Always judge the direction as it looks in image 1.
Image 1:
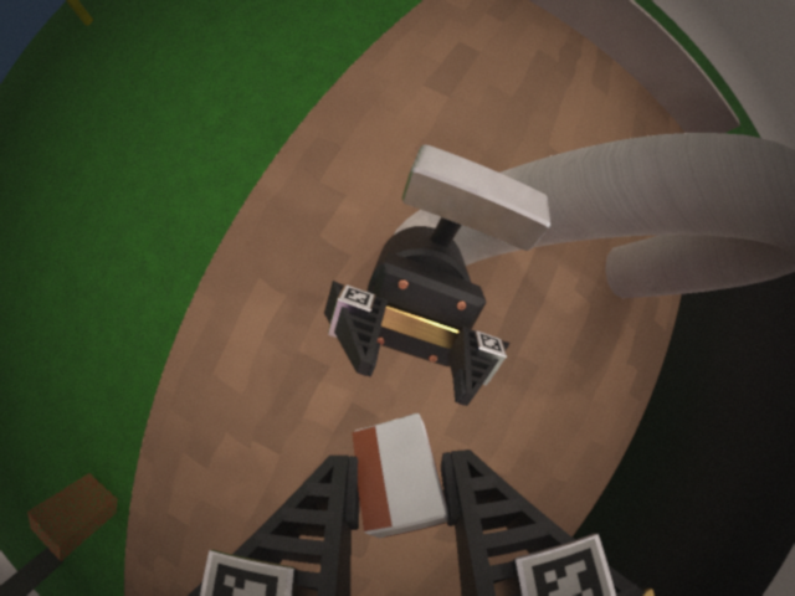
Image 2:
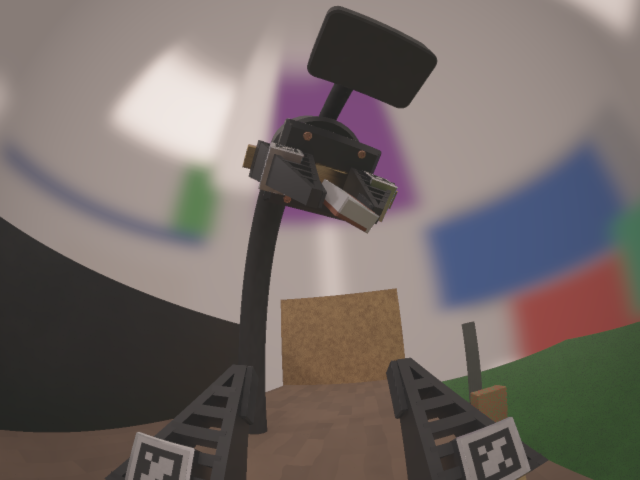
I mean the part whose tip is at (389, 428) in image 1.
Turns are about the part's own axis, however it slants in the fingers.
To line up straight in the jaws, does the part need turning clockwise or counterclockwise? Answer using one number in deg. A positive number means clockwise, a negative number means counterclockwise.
14.8

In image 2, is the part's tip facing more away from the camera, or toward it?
Toward

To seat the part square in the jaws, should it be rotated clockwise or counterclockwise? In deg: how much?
14.8 degrees clockwise
